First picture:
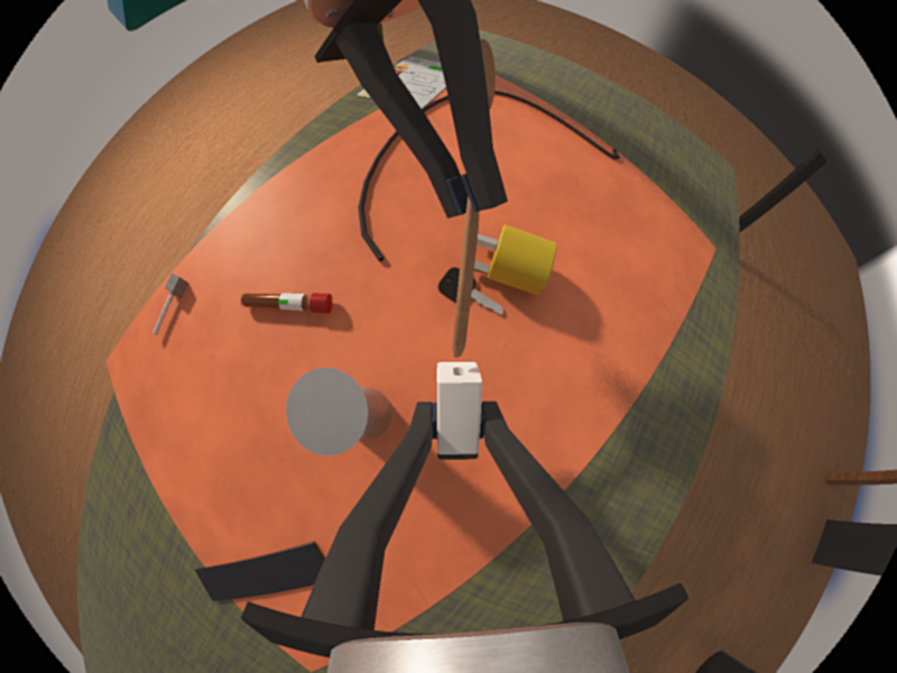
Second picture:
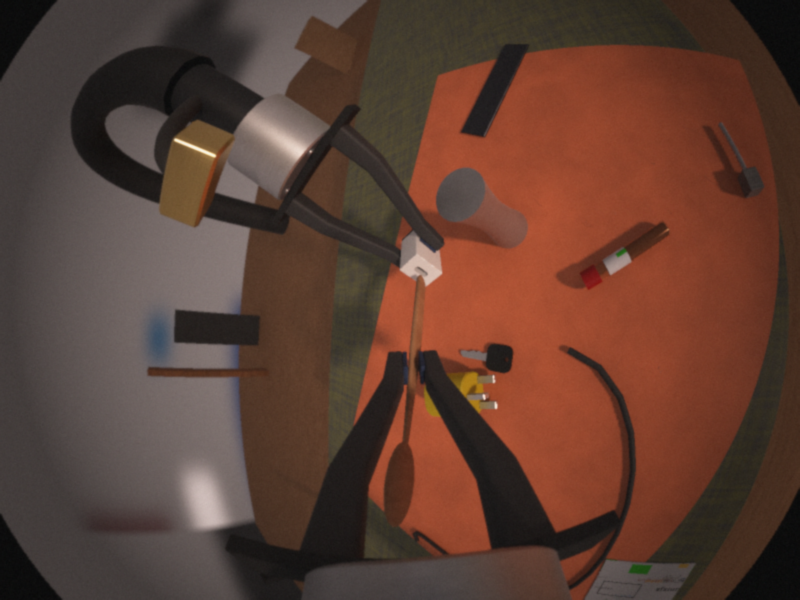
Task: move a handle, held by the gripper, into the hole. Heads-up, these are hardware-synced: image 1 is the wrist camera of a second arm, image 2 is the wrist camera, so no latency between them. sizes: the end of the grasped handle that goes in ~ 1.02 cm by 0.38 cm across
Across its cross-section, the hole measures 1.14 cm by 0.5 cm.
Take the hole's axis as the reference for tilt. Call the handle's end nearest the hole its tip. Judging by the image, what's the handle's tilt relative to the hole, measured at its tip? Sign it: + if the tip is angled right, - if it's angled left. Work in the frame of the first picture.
-5.5°
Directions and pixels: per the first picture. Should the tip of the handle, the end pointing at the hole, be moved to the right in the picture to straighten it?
Yes
